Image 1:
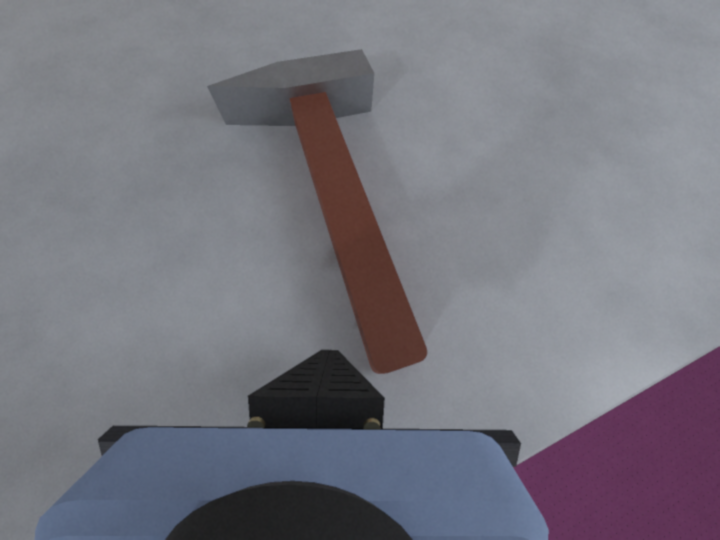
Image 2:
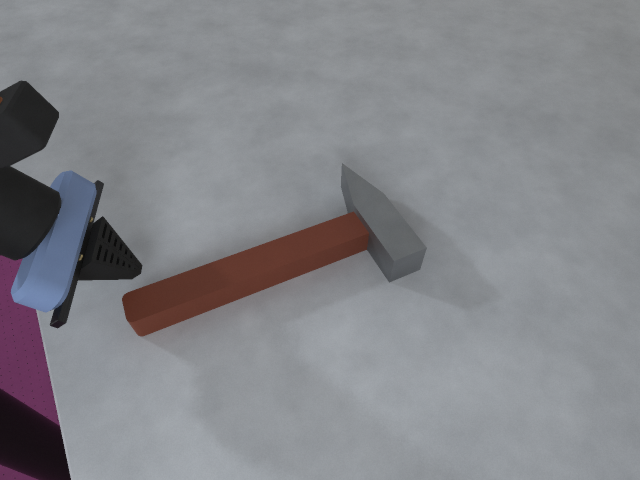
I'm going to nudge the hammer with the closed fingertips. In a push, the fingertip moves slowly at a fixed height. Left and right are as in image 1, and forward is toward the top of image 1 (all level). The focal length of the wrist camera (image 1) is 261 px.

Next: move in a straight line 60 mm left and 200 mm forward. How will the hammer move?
It slides, and turns clockwise by about 20° (seen from above).
